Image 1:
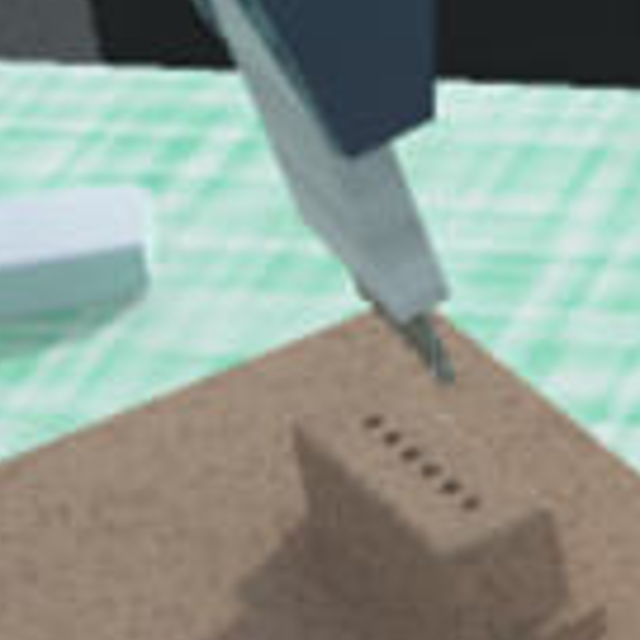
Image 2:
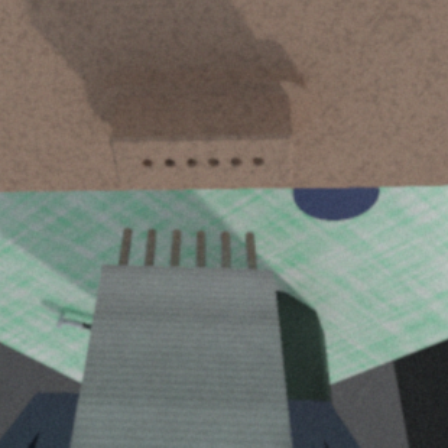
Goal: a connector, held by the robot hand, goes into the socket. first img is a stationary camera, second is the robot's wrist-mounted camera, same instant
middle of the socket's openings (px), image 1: (420, 462)
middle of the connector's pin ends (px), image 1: (407, 338)
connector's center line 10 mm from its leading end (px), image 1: (354, 206)
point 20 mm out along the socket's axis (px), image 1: (365, 184)
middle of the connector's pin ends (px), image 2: (188, 233)
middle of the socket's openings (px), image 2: (202, 162)
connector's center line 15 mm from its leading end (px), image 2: (184, 361)
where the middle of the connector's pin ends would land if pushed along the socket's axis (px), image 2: (193, 164)
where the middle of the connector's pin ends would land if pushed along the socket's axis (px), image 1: (432, 467)

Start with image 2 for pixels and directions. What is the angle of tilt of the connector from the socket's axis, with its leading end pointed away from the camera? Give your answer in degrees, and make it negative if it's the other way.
9

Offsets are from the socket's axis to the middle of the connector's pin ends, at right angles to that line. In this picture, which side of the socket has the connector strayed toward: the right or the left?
It has strayed toward the left.

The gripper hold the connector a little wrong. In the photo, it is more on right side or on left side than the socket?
Left side

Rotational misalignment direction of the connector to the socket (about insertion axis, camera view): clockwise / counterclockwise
clockwise

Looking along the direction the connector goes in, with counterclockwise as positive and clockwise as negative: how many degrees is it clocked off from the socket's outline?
-6°

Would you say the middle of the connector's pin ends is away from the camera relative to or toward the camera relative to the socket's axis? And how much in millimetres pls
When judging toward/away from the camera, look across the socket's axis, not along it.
0.4 mm away

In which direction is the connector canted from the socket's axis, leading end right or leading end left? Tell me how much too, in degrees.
1 degree left

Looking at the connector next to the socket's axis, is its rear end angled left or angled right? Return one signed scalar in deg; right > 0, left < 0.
1
